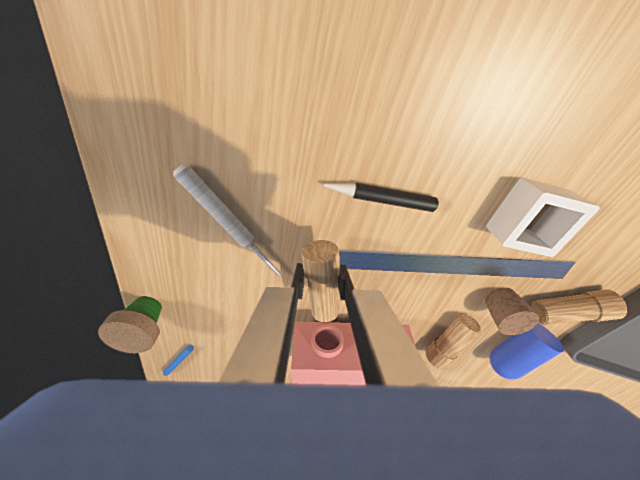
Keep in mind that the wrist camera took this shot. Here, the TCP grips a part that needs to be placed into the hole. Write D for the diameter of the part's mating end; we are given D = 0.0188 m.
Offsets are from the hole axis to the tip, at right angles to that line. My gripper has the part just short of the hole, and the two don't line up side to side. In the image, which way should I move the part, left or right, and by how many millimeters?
Right, 3 mm
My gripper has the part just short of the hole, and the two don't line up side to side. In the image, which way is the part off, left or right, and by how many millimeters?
Left, 3 mm
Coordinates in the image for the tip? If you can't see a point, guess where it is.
[325, 311]
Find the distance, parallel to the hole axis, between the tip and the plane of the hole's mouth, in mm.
26 mm
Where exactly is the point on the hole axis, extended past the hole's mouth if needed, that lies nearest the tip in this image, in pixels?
[329, 314]
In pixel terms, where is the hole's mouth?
[327, 338]
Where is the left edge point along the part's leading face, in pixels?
[313, 311]
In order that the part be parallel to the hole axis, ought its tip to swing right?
no
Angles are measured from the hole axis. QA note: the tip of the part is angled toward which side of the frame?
Right
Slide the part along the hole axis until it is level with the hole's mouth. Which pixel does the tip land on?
[323, 335]
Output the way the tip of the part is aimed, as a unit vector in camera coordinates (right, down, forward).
[0.07, 0.83, 0.56]
